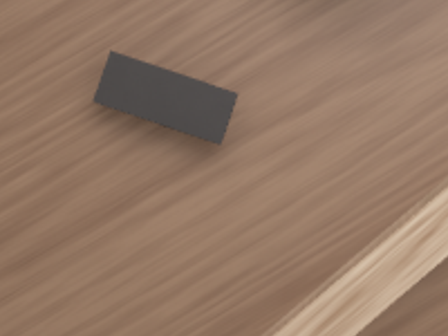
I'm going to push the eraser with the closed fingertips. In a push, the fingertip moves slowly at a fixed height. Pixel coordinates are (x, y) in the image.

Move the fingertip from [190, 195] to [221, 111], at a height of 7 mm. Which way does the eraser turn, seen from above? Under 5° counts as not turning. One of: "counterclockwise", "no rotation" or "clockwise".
counterclockwise
